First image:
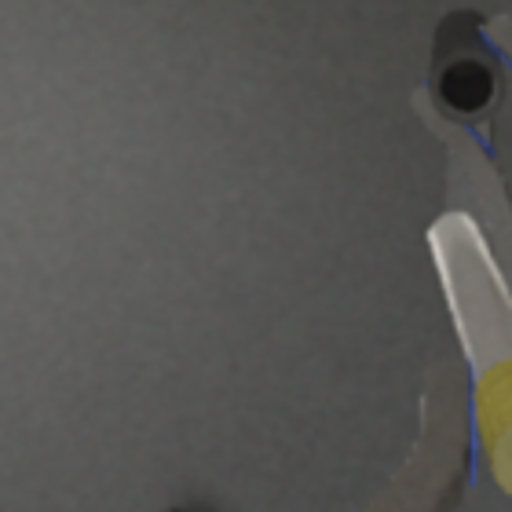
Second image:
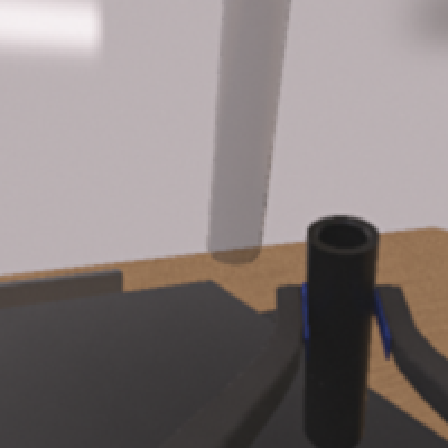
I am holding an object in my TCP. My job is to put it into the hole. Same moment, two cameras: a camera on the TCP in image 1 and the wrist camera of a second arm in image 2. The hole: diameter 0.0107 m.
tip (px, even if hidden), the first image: (453, 233)
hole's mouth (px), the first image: (467, 88)
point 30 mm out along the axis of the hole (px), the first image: (470, 126)
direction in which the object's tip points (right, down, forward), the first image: [-0.11, -0.26, 0.96]
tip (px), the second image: (233, 249)
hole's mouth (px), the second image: (342, 233)
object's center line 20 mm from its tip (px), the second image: (242, 153)
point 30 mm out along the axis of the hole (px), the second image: (349, 102)
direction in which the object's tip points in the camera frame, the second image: [-0.12, 0.87, 0.48]
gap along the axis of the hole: 8 mm
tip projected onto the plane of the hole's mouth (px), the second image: (235, 286)
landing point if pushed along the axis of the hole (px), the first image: (453, 219)

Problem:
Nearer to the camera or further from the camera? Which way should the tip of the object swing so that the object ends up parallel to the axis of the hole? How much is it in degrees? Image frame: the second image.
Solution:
3° nearer

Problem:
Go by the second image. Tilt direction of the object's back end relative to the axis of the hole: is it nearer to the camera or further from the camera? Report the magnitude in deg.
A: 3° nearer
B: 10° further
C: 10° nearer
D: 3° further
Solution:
A

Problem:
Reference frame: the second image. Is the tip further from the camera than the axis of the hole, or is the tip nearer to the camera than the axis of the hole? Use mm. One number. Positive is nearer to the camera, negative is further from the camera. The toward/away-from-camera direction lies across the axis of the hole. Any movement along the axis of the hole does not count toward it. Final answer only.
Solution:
+19

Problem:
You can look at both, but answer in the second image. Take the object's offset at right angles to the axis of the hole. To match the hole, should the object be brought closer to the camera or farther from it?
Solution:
Farther

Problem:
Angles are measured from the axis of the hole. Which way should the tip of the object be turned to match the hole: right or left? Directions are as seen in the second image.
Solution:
Right

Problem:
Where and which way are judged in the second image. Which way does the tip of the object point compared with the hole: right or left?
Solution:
Left

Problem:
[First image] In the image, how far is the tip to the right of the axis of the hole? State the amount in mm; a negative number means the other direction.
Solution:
-4
